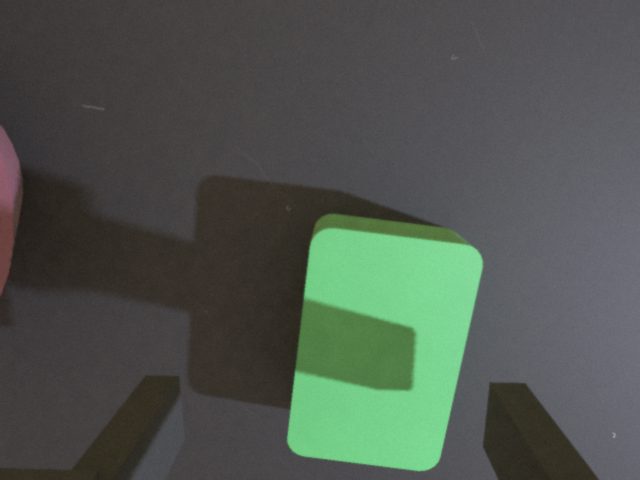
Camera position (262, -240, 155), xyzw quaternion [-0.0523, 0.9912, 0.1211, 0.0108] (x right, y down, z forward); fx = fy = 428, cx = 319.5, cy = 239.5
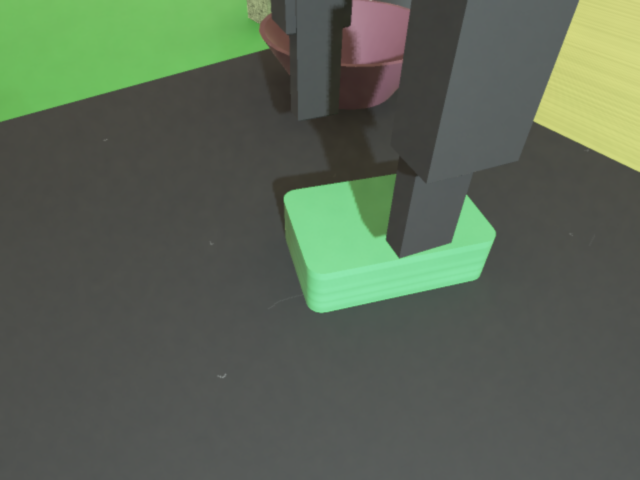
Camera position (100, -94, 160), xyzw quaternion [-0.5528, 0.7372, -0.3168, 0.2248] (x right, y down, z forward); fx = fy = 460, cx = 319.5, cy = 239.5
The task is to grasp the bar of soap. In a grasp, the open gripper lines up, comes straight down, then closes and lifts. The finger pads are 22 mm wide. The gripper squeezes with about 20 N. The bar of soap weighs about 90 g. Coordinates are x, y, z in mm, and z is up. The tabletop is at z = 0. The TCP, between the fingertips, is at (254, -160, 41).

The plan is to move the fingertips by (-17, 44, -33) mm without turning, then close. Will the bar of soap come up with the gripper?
No
